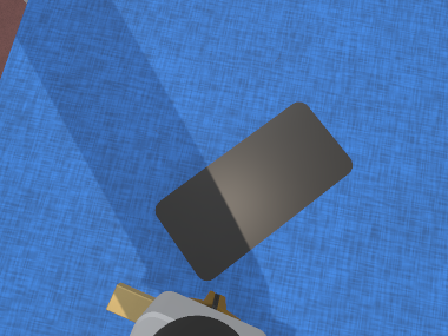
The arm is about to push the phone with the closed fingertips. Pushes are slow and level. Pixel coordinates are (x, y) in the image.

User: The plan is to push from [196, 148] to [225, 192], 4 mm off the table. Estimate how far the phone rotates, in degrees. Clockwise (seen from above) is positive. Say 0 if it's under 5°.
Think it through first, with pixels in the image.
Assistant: In the image, it goes mostly down.
The center of mass is at [255, 187].
The push's line passes left of the center of mass.
Pushing down, left of the center of mass, turns it counterclockwise.
Answer: -20
